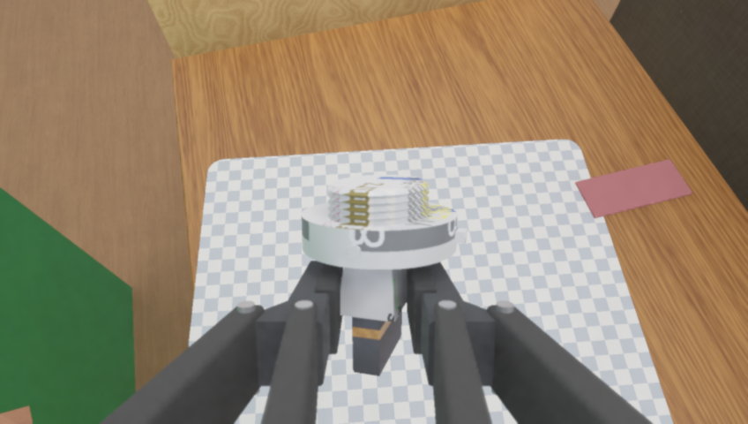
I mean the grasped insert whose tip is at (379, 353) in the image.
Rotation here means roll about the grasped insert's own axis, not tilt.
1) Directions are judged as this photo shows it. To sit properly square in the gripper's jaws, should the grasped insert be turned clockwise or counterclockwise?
counterclockwise

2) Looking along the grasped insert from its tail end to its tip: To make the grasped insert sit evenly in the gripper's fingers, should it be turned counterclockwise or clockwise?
counterclockwise
